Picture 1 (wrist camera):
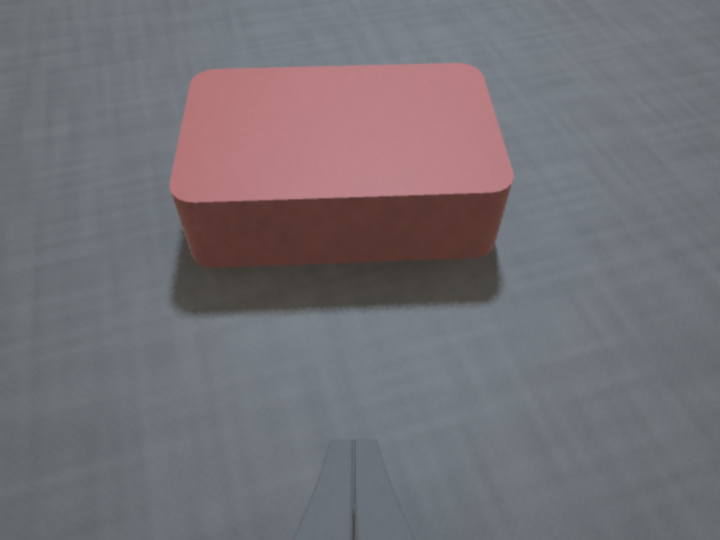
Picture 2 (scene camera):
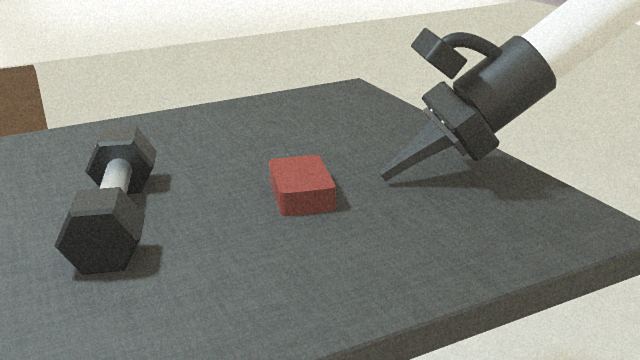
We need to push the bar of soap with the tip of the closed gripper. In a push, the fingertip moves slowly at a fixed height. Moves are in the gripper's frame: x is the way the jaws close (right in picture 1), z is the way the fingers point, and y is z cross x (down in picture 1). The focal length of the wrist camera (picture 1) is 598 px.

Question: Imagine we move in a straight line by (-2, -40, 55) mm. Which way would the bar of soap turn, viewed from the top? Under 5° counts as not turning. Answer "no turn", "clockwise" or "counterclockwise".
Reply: no turn

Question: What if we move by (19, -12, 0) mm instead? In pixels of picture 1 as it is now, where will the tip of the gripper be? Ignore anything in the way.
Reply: (454, 401)
